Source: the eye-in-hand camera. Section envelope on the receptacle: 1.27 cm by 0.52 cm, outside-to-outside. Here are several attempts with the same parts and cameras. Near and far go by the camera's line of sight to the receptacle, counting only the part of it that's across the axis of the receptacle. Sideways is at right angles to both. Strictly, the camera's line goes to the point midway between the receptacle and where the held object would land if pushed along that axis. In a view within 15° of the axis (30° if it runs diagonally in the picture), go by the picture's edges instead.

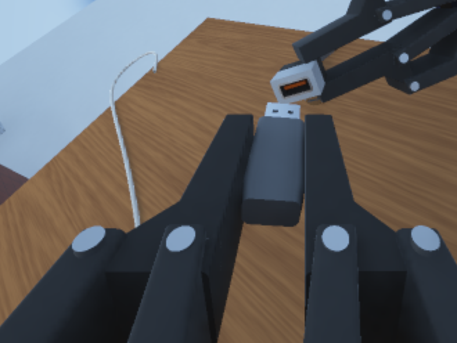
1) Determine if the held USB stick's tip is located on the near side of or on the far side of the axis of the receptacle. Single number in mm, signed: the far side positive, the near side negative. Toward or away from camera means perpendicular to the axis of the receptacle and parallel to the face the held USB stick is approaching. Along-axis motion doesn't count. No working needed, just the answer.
2
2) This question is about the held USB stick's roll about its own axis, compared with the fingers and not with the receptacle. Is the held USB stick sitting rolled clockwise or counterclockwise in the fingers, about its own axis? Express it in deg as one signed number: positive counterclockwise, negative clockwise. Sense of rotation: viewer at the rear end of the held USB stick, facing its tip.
-4.9
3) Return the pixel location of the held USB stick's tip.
(283, 108)
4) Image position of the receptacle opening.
(295, 88)

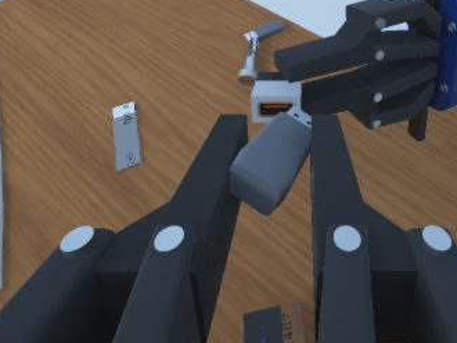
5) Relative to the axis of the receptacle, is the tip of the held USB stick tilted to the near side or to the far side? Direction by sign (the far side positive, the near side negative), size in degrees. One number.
10.4
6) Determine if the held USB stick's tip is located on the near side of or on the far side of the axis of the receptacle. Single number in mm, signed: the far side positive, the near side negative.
-1
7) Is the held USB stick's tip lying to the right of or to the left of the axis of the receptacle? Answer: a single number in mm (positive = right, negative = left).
11
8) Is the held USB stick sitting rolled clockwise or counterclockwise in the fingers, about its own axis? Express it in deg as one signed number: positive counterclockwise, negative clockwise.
-26.8
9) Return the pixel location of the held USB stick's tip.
(304, 118)
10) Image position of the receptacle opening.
(276, 109)

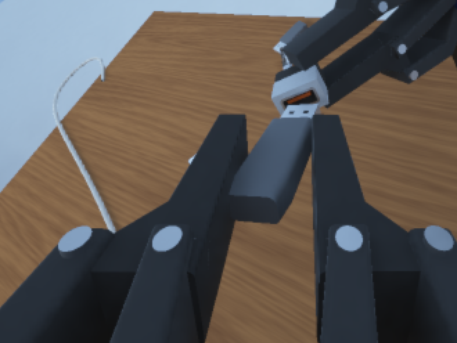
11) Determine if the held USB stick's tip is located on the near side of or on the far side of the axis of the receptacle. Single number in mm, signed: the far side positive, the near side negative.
0
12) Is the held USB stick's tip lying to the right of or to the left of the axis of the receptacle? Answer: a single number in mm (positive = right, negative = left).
2
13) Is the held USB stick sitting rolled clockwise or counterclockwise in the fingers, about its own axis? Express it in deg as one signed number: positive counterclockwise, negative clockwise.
12.5
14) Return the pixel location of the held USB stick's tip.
(304, 109)
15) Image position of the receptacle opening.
(300, 100)

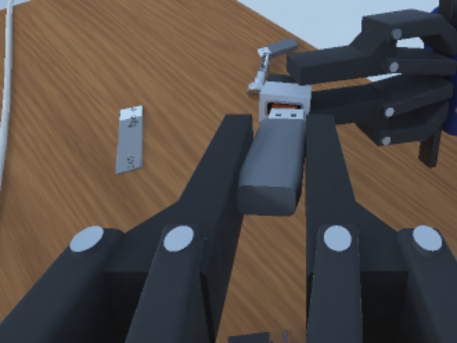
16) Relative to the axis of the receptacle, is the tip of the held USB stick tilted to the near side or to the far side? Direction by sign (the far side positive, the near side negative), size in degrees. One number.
1.3
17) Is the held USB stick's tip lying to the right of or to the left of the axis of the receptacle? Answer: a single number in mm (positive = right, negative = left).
2
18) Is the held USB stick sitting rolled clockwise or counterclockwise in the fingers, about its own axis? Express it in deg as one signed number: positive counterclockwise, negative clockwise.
-0.3
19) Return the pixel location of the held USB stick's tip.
(287, 114)
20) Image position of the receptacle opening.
(284, 109)

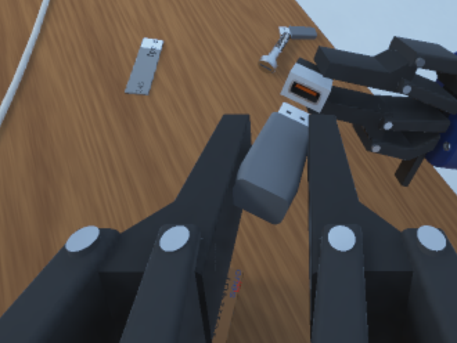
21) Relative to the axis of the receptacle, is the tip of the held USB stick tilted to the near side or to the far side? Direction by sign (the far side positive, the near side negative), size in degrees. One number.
0.4
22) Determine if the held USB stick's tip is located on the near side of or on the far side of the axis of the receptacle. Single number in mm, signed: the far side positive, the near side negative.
0
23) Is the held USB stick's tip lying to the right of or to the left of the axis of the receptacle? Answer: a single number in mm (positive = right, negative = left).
0
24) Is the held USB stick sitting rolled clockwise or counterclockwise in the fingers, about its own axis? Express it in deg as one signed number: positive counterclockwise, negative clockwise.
-23.0
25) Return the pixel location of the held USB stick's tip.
(296, 113)
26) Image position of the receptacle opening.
(305, 92)
